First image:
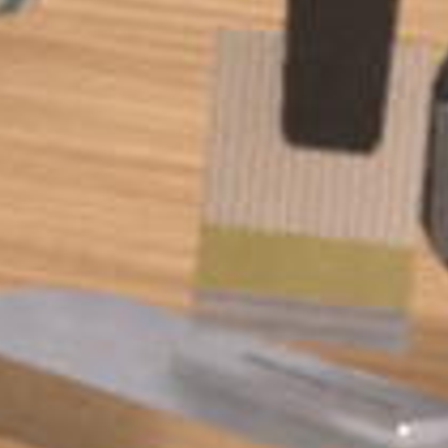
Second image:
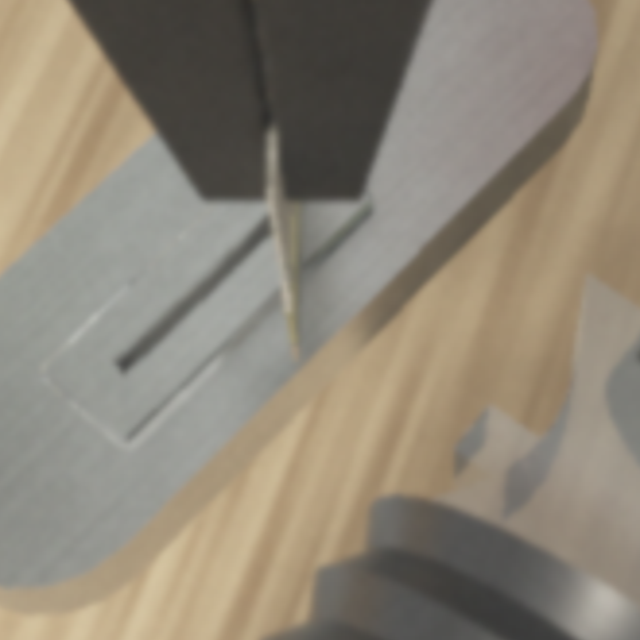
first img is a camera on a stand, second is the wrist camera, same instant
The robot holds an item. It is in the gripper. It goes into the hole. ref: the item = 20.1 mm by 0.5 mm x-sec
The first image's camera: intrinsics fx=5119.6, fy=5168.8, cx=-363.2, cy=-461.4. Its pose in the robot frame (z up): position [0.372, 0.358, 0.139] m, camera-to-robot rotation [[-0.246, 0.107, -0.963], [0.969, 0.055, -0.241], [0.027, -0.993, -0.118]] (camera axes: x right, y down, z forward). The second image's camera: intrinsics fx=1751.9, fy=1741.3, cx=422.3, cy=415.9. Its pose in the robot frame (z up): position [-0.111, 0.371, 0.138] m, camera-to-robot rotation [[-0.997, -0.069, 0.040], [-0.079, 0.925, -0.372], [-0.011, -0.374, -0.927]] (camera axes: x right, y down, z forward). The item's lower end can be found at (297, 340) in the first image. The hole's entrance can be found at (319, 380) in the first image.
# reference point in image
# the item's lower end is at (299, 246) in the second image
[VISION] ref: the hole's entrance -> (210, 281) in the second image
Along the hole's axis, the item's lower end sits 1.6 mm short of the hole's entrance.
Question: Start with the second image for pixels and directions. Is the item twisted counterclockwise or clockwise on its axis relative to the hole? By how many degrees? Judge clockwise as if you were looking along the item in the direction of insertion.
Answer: 41° counterclockwise
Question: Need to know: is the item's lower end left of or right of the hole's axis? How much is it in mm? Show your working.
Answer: Bottom at (299, 246), hole at (210, 281)
Gap along the axis ≈ 1.6 mm
Pushed straight in, it lands at (301, 255)
Its miss has a component of 94.6 px right
Scale that way ≈ 12.28 px/mm
Offset = 94.6 / 12.28 = 7.7 mm
So: 7.7 mm right
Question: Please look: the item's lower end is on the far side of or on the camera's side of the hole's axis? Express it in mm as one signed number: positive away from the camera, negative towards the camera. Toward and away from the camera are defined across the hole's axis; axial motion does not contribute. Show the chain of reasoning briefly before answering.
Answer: The second image: bottom at (299, 246), hole at (210, 281)
The first image: bottom at (297, 340), hole at (319, 380)
Let g be the gap along the axis, d the offset away from the second image's camera, and s the offset to the right in the second image
s ≈ 7.7 mm
In the second image it looks 0.9 mm out along the axis: 0.46 g + 0.89 d - 0.05 s = 0.9
In the first image it looks 3.5 mm out along the axis: 0.96 g - 0.05 d + 0.26 s = 3.5
Solving: g = 1.6 mm, d = 0.6 mm
So: 0.6
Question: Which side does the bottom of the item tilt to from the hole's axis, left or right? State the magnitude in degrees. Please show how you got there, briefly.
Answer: Bottom at (299, 246)
10 mm back along its center line: (292, 190)
If it were straight, that would be at (289, 185)
The difference has a component of 1.4 px right
At about 13.22 px/mm, that's 1.4 / 13.22 = 0.1 mm
Its top leans asin(0.1 / 10) = 1° that way, so its bottom points left
So: 1° left
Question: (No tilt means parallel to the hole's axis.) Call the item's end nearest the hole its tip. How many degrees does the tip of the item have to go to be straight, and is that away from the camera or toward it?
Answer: 3°, toward the camera
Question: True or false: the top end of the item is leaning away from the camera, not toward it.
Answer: False
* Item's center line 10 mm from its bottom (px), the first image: (307, 234)
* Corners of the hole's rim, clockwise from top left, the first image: (235, 355), (243, 353), (406, 406), (398, 408)
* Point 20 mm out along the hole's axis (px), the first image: (328, 165)
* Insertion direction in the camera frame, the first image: [-0.03, 0.99, 0.12]
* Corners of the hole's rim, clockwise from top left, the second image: (115, 363), (292, 194), (301, 201), (124, 371)
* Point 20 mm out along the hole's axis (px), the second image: (175, 156)
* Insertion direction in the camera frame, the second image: [0.01, 0.37, 0.93]
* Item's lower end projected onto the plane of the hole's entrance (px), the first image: (297, 357)
